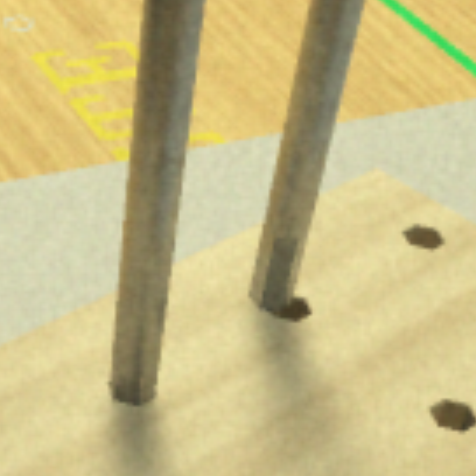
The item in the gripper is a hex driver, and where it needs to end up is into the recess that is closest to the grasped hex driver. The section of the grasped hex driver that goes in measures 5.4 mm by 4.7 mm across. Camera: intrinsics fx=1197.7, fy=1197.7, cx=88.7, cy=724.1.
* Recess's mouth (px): (289, 307)
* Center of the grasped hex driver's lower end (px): (269, 301)
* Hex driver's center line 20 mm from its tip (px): (305, 141)
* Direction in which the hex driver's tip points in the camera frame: [-0.07, 0.58, 0.81]
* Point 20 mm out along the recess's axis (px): (325, 145)
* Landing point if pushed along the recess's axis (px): (269, 302)
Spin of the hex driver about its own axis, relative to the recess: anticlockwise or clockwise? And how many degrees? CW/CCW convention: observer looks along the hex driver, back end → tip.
Hard to tell from this view: somewhere between 4° anticlockwise and 36° anticlockwise. A closer look or another angle would help.
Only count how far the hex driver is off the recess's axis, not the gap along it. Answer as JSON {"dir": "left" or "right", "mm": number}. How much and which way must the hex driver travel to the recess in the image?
{"dir": "right", "mm": 2.5}
